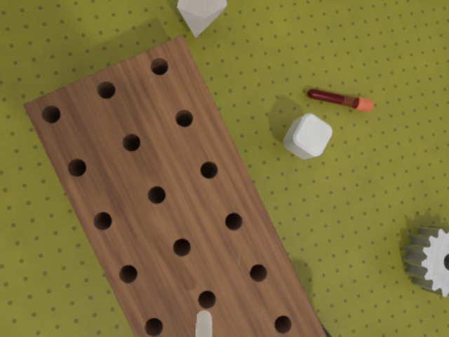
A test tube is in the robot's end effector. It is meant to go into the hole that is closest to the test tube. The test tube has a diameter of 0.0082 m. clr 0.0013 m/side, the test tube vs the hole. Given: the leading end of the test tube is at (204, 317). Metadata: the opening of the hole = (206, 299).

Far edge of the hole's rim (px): (208, 308)
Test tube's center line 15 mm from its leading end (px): (204, 328)
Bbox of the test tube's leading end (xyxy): [197, 310, 210, 323]
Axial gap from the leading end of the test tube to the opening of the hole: 22.7 mm
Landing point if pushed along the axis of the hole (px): (202, 303)
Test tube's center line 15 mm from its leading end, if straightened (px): (205, 327)
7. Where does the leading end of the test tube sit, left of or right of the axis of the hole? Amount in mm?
3.0 mm left
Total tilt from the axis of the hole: 3 degrees
